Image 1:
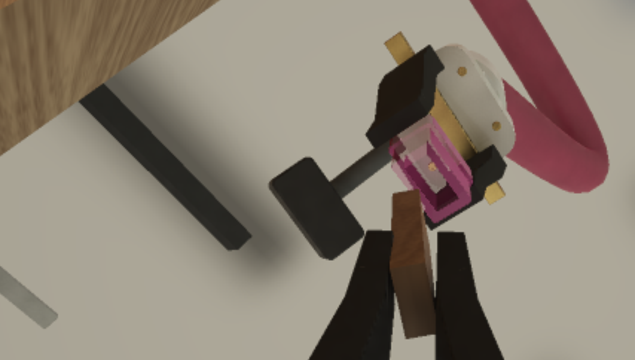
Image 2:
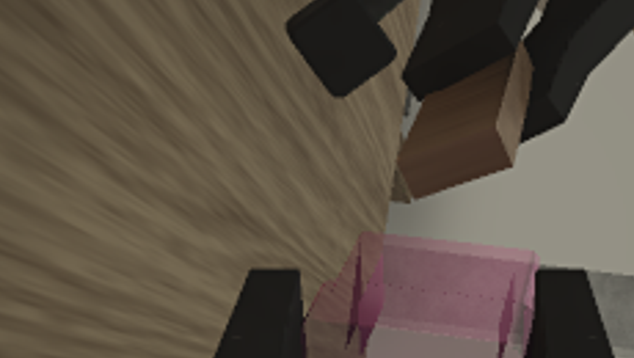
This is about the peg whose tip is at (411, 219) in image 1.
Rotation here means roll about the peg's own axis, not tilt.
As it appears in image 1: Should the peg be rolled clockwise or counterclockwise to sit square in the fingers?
clockwise

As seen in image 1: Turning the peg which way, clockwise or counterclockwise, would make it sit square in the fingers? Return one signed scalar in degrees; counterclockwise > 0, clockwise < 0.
-10.9

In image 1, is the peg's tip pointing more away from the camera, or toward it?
away

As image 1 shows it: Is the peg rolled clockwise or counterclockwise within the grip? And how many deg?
counterclockwise, 10.9 degrees

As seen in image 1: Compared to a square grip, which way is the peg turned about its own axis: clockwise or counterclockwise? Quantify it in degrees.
counterclockwise, 10.9 degrees
